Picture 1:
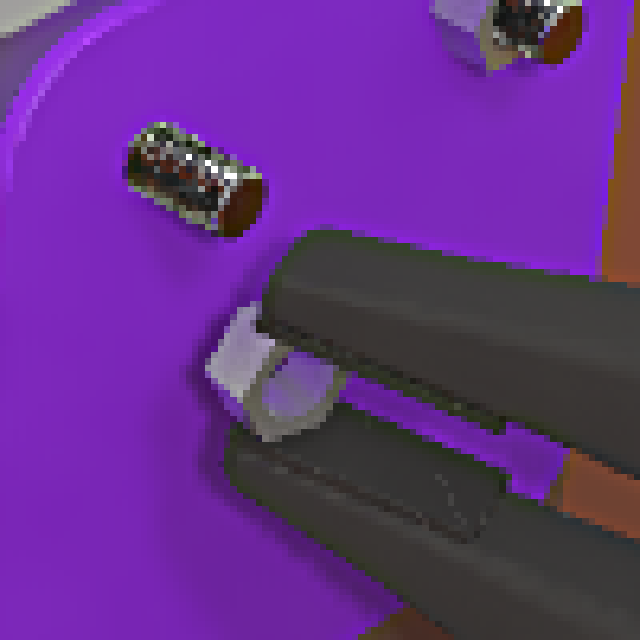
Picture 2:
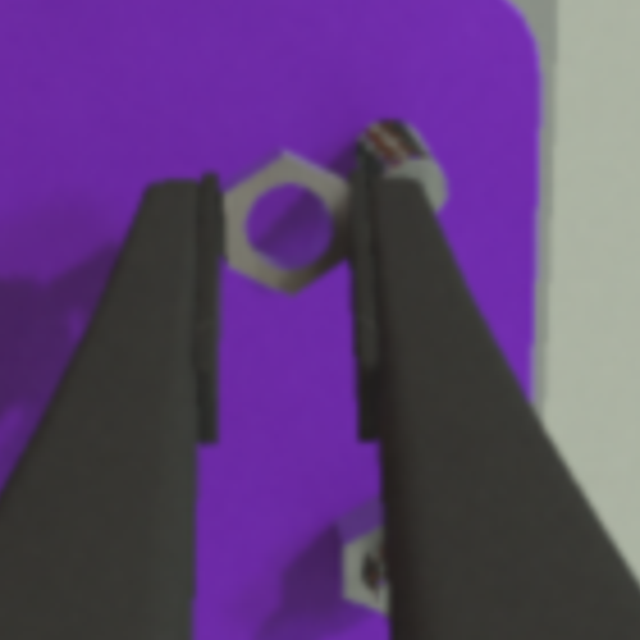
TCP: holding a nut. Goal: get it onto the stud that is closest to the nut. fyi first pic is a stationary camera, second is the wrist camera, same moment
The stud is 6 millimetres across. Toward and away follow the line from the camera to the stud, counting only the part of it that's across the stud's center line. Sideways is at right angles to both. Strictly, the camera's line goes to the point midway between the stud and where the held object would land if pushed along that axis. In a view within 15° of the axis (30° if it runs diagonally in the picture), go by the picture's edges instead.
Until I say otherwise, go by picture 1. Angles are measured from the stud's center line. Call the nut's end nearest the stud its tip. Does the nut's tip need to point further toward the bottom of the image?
Yes
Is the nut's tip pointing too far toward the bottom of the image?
No
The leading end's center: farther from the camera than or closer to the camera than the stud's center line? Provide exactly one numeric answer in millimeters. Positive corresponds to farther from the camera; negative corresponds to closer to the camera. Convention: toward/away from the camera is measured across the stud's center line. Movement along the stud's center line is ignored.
+7.1
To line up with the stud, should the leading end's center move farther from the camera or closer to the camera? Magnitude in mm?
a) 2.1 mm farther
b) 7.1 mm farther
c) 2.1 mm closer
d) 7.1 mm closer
d
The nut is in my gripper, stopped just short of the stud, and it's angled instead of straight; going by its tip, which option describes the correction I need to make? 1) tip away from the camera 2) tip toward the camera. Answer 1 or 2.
2
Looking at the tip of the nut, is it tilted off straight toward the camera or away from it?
Away
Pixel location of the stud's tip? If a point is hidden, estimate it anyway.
(243, 206)
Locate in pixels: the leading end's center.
(261, 348)
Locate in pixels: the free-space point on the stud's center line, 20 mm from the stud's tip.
(442, 314)
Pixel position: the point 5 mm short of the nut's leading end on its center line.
(298, 381)
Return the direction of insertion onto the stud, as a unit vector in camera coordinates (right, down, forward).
[-0.77, -0.39, 0.51]
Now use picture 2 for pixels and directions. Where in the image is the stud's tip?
(412, 192)
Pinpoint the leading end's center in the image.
(280, 215)
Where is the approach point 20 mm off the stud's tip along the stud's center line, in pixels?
(472, 294)
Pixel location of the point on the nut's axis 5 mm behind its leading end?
(288, 226)
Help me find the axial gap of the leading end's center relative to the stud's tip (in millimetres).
3.2 mm
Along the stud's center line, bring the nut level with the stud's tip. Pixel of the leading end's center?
(273, 200)
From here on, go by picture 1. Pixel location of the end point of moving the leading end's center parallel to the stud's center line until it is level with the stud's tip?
(230, 331)
